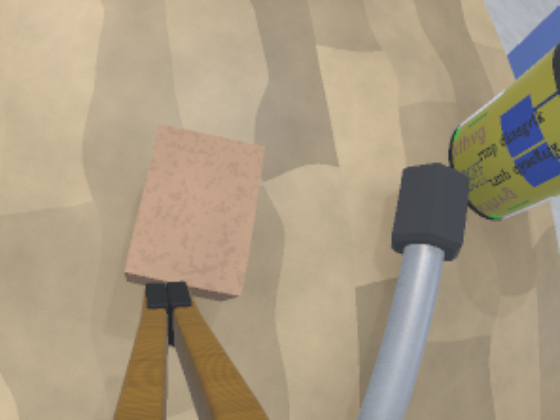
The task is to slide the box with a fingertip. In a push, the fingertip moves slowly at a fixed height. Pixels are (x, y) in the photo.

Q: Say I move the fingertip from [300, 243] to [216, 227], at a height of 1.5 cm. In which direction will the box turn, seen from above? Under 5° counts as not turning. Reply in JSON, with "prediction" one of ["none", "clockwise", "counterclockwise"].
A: {"prediction": "none"}
